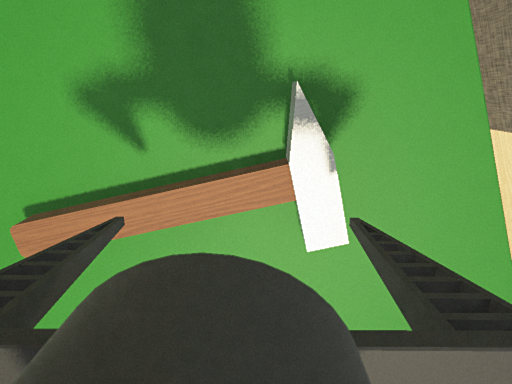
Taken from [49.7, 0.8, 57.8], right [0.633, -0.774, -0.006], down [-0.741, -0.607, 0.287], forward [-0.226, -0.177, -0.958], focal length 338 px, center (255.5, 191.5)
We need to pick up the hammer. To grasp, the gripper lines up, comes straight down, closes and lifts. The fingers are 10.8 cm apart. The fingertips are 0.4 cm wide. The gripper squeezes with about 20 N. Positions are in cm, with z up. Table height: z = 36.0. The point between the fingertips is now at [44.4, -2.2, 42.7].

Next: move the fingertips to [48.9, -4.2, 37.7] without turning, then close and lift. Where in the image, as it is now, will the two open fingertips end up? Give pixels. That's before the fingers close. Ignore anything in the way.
[224, 155] and [404, 156]

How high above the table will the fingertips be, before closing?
1.7 cm

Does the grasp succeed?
Yes.
